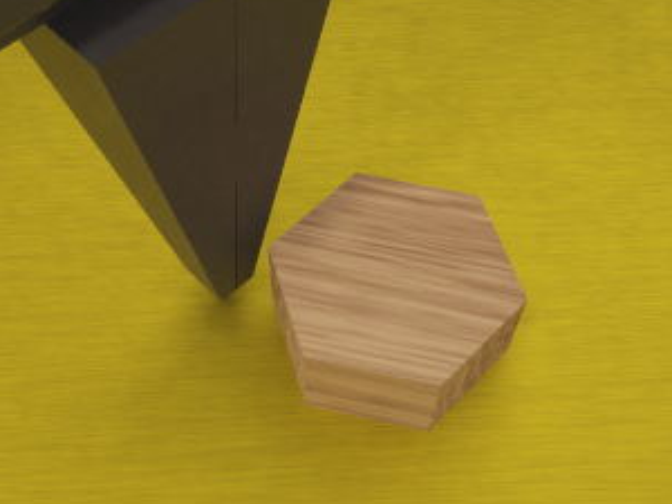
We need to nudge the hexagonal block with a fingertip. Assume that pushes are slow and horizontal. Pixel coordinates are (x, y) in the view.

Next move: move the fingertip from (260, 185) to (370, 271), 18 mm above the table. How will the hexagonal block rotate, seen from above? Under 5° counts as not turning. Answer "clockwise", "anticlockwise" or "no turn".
no turn

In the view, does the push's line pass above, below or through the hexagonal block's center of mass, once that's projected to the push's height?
Through it

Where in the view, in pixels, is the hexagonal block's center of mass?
(391, 301)

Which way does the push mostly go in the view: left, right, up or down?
right
